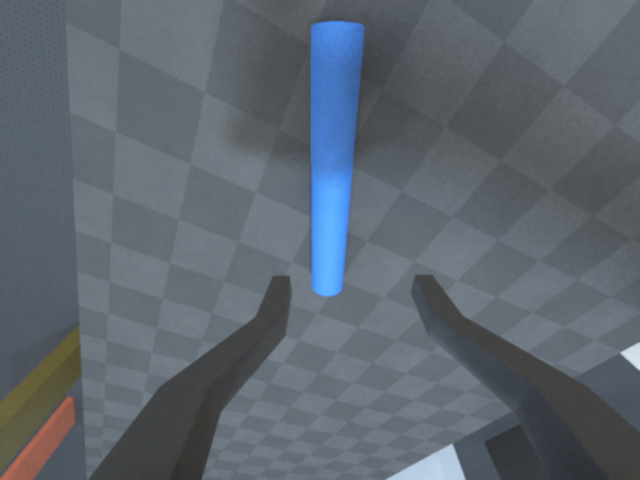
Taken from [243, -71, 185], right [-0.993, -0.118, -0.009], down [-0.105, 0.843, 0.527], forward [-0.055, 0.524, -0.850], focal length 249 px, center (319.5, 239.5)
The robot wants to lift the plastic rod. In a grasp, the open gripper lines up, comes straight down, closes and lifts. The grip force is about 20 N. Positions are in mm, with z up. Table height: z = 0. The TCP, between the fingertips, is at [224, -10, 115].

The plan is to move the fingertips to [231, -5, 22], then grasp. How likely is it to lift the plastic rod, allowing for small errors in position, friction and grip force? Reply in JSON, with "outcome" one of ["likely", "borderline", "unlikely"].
{"outcome": "borderline"}

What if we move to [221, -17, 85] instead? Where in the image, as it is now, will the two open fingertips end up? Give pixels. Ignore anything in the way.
[306, 229] and [404, 228]

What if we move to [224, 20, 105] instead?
[289, 317] and [385, 317]
